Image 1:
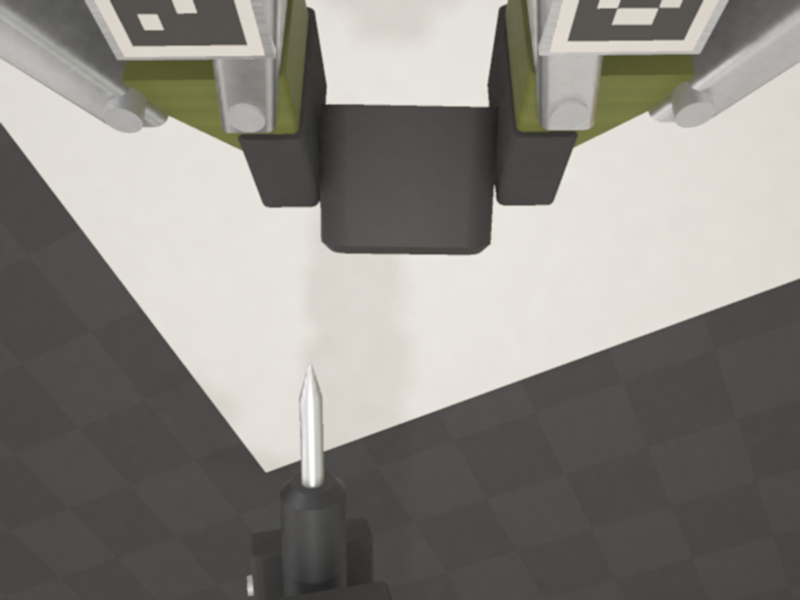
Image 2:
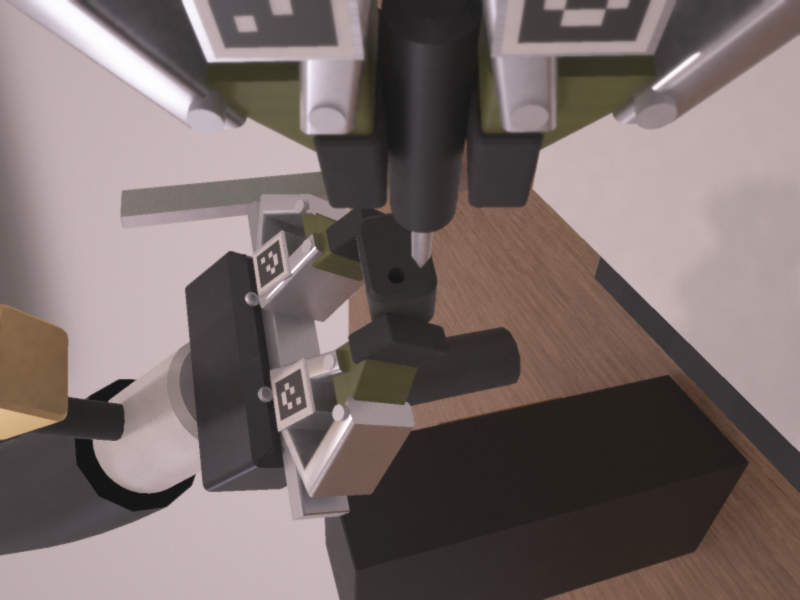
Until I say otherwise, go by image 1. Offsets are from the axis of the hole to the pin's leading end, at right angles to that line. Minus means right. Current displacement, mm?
9.5 mm

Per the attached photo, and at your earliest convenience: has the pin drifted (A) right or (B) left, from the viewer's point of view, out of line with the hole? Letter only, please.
B

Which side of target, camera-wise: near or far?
Far.

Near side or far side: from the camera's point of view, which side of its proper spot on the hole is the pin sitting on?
Far side
